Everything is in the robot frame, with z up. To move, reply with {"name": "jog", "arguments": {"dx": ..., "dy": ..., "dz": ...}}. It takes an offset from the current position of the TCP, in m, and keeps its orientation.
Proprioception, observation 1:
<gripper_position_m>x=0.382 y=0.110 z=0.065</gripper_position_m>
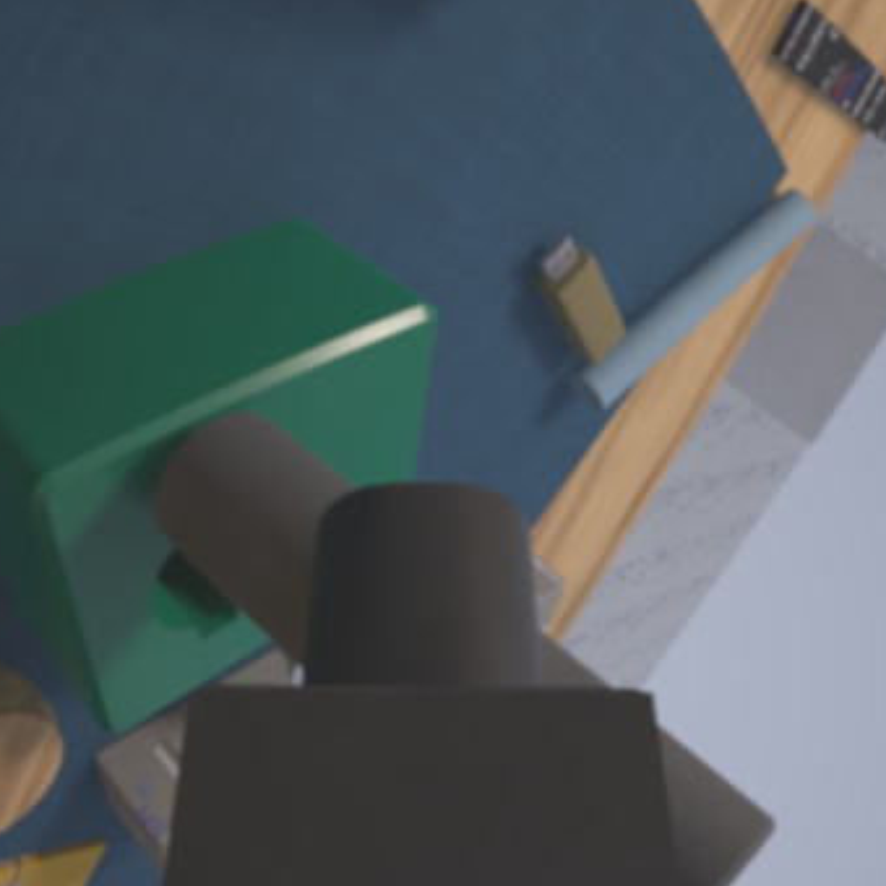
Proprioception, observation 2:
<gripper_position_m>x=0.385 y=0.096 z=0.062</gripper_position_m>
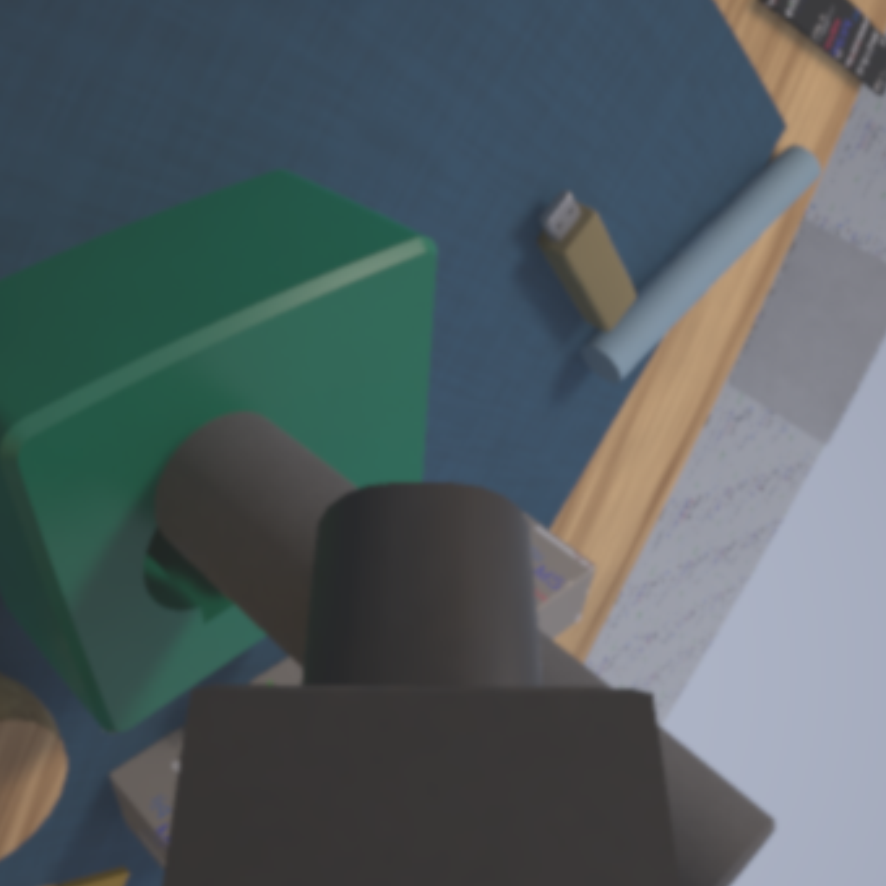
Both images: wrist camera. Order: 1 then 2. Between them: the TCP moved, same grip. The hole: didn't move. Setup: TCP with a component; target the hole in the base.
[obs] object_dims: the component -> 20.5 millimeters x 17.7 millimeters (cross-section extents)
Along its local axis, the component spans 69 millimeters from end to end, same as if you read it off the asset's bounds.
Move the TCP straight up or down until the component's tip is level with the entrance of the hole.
{"name": "jog", "arguments": {"dx": 0.000, "dy": 0.000, "dz": 0.000}}
